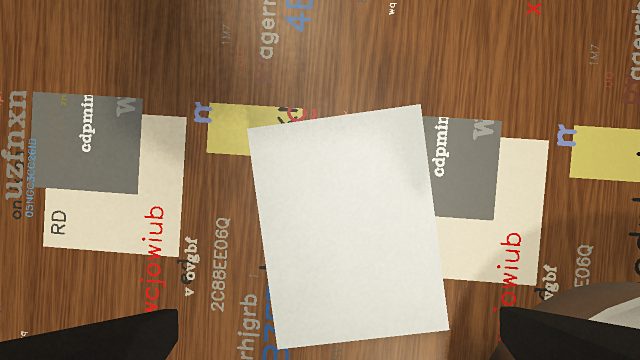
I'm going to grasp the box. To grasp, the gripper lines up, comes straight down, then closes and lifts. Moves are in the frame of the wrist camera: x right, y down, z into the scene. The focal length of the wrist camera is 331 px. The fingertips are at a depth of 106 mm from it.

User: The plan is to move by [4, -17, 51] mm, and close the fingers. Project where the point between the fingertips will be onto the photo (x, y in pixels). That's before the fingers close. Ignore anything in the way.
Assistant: [339, 239]

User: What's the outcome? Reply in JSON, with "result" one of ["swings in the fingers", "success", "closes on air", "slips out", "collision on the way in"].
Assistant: {"result": "closes on air"}
